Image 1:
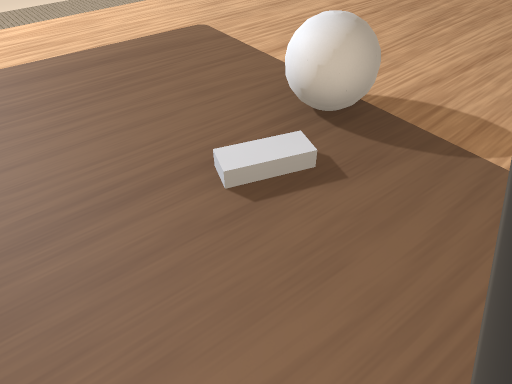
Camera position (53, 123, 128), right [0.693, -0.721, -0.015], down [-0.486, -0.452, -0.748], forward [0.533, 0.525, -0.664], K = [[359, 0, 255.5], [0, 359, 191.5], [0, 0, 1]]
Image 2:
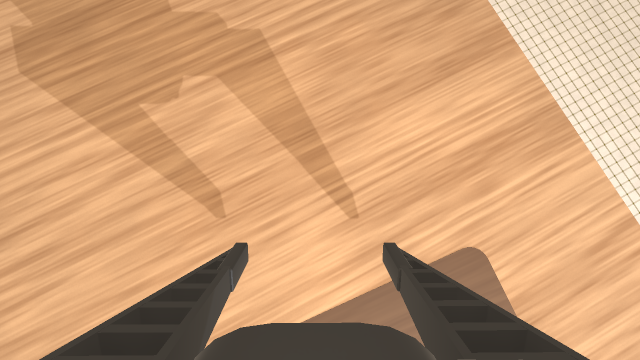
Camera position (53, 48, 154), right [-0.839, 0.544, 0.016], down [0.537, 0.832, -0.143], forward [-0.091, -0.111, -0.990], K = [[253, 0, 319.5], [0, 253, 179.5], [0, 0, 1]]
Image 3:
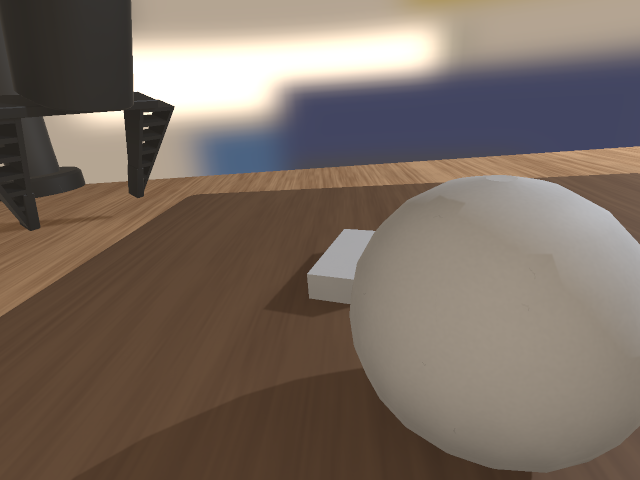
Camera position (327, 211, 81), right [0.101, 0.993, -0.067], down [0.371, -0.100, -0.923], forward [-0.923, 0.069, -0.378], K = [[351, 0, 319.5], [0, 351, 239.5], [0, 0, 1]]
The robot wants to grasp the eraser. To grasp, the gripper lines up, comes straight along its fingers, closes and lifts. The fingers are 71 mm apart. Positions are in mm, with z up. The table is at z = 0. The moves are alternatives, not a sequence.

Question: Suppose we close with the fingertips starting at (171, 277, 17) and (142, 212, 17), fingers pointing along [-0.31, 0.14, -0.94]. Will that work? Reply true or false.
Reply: false

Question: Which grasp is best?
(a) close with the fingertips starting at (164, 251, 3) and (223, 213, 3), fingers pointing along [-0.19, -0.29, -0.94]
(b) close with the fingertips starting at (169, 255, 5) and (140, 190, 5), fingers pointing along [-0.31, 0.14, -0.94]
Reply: (b)
